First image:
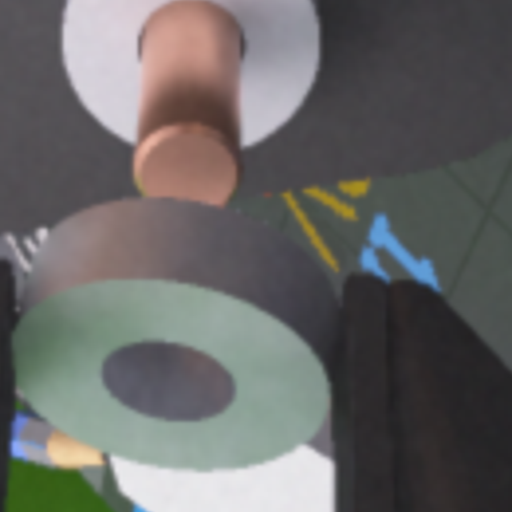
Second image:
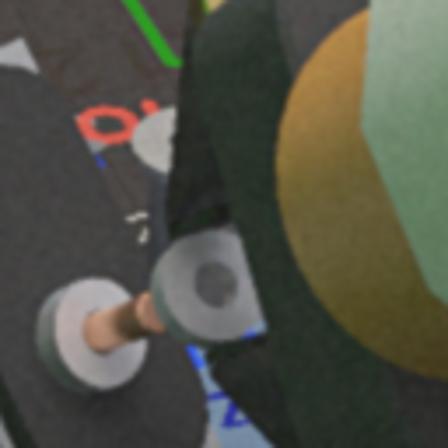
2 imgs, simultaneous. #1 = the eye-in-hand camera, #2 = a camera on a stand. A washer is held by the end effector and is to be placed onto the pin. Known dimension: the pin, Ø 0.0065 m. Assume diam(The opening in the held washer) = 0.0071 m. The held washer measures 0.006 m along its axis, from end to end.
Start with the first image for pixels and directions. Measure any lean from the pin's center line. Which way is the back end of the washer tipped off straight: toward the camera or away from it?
The back end is tipped away from the camera.
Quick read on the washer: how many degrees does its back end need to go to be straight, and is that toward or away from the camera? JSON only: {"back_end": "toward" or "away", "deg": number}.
{"back_end": "toward", "deg": 14}
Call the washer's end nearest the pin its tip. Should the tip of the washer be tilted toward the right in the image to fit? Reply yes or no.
no
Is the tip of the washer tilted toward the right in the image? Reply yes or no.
yes
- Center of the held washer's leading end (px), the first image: (184, 299)
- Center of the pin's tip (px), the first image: (188, 174)
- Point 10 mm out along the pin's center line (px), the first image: (185, 276)
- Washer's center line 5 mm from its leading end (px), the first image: (169, 374)
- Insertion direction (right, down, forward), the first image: [-0.01, -0.67, 0.74]
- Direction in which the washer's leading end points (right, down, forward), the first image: [0.14, -0.82, 0.55]
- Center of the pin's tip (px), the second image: (156, 312)
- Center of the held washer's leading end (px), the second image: (203, 295)
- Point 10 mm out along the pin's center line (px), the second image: (195, 298)
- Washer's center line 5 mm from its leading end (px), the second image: (214, 285)
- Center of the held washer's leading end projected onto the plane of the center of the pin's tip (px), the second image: (156, 312)
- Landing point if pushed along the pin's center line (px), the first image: (187, 174)
